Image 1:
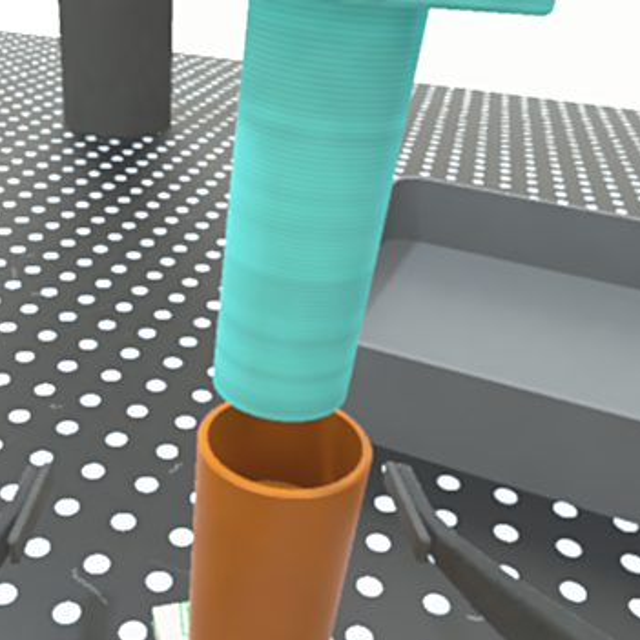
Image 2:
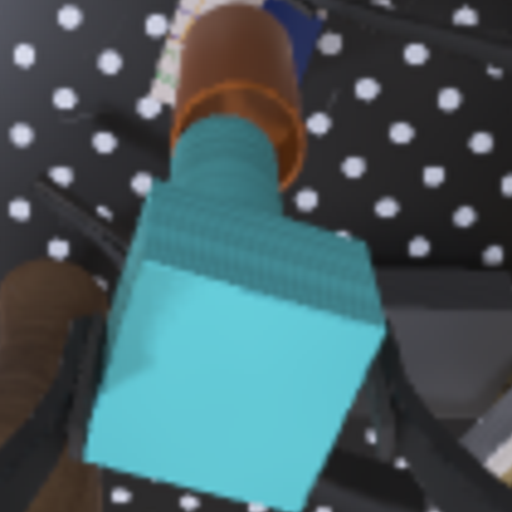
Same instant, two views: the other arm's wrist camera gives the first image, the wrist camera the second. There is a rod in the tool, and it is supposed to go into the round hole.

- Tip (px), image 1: [279, 382]
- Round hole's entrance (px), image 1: [284, 439]
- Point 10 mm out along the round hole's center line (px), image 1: [292, 384]
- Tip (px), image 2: [223, 164]
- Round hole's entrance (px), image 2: [238, 146]
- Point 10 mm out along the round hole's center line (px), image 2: [238, 167]
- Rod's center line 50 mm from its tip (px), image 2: [225, 297]
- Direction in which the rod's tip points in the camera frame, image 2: [-0.02, -0.48, 0.87]
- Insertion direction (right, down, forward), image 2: [-0.01, -0.51, 0.86]
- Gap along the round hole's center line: 9 mm
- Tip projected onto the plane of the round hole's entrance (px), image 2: [224, 146]
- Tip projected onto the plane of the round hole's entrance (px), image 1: [273, 429]
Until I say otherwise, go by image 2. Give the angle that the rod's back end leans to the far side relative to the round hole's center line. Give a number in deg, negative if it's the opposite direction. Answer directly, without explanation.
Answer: -1
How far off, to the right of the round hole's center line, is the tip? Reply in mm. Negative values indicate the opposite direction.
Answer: -3
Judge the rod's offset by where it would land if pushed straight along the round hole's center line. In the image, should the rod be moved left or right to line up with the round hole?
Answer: Right
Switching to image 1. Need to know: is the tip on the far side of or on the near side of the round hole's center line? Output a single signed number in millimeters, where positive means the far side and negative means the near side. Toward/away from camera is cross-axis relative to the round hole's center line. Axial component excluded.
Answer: +2
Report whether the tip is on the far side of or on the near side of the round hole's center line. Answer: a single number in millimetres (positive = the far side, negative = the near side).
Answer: +2
